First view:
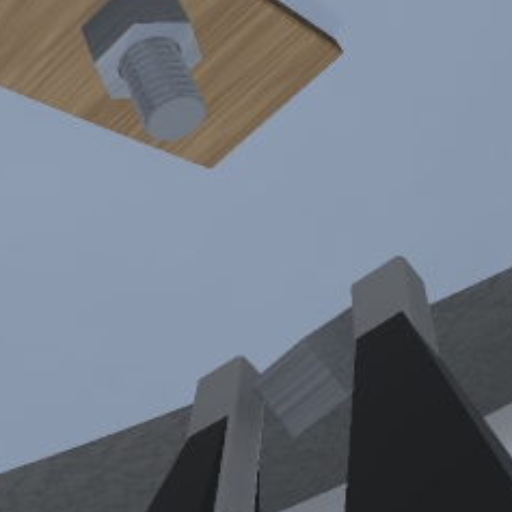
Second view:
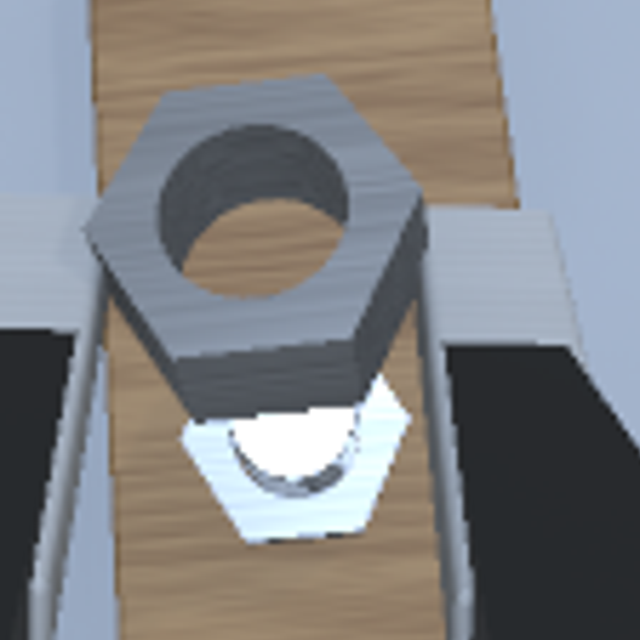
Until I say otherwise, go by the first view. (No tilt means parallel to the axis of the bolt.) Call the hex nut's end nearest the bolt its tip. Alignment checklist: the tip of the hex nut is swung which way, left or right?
left
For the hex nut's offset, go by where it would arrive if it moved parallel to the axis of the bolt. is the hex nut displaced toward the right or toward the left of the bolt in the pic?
toward the right
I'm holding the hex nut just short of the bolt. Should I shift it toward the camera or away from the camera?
I should shift it toward the camera.
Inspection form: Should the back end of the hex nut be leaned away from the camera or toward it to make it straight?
The back end should be leaned 15° toward the camera.
